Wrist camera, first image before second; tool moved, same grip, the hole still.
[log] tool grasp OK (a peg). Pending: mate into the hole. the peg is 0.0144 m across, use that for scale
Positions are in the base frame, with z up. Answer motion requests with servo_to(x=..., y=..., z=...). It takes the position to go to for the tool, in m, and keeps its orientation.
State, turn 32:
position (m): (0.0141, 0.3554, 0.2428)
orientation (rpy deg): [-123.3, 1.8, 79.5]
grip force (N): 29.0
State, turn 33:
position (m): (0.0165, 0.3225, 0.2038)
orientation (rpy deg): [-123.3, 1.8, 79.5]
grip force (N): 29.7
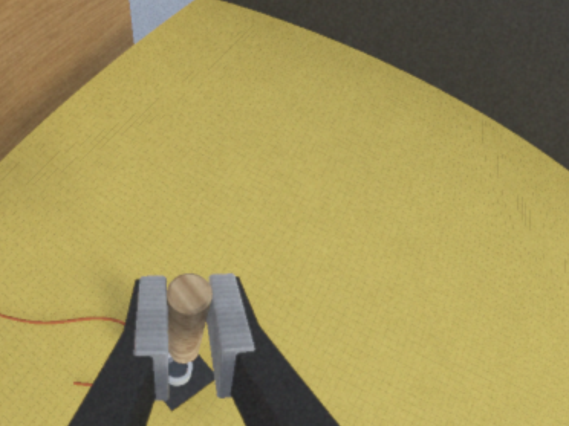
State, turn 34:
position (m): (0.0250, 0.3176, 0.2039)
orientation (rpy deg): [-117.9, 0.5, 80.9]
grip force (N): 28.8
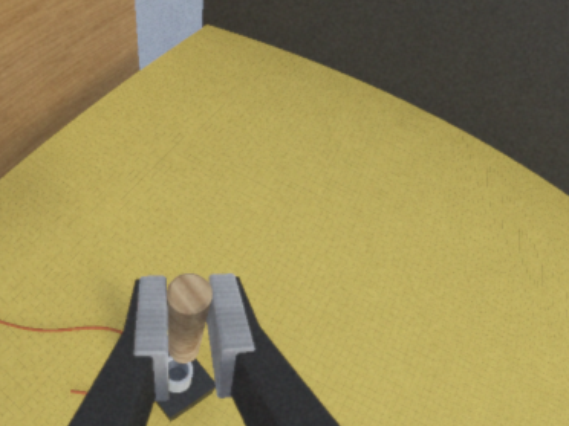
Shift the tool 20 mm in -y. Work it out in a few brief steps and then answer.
Now at (0.0250, 0.3176, 0.2039)
Move by (0.0000, -0.0200, 0.0000)
x: 0.0250 + 0.0000 = 0.0250
y: 0.3176 - 0.0200 = 0.2976
z: 0.2039 + 0.0000 = 0.2039
Answer: servo_to(x=0.0250, y=0.2976, z=0.2039)
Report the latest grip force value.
28.8 N
